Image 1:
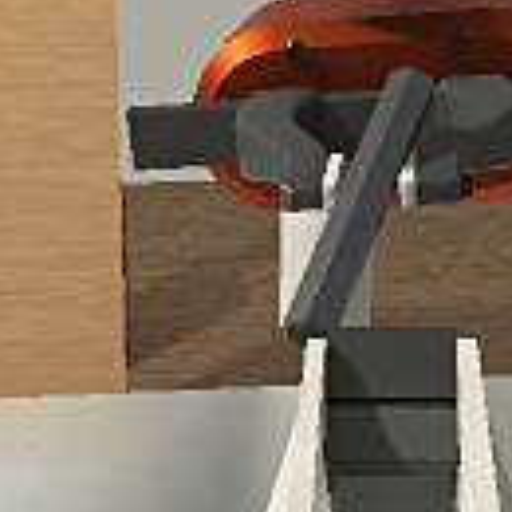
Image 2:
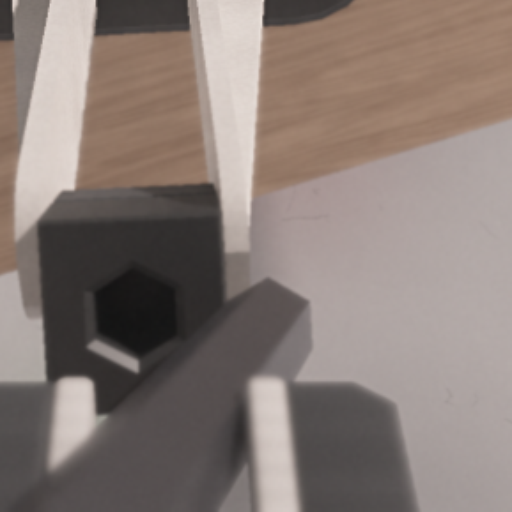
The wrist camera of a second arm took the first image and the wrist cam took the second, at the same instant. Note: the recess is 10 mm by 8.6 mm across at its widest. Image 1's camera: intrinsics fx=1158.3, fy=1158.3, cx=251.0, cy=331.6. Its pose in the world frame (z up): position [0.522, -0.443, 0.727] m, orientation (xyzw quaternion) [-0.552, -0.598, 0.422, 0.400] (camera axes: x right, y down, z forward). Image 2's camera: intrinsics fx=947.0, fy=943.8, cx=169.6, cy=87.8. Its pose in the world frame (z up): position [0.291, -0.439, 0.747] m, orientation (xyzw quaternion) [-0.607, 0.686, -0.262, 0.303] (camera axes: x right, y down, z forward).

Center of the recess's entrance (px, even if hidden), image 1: (391, 359)
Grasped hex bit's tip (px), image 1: (306, 337)
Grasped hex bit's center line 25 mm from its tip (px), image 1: (356, 217)
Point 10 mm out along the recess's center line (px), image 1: (391, 306)
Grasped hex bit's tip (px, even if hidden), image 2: (271, 322)
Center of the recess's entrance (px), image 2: (134, 316)
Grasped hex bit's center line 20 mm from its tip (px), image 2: (217, 390)
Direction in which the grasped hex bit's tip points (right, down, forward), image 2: [0.32, -0.04, 0.95]
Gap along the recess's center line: 4.2 mm
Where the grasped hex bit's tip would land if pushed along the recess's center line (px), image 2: (267, 310)
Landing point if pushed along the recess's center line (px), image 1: (305, 359)
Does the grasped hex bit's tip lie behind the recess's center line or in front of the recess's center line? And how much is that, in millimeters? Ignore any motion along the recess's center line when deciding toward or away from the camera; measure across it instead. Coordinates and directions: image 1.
Behind, 0.8 mm
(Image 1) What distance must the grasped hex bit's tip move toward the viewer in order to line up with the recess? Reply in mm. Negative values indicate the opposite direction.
0.8
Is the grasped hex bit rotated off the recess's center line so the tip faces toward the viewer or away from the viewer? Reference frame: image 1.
Away
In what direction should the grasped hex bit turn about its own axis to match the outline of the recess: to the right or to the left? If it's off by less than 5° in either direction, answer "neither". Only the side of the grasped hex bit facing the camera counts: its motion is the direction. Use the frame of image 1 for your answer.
neither
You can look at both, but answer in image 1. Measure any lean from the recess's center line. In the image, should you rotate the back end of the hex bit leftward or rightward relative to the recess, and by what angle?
Leftward, 18°
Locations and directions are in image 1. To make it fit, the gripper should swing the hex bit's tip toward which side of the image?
Right
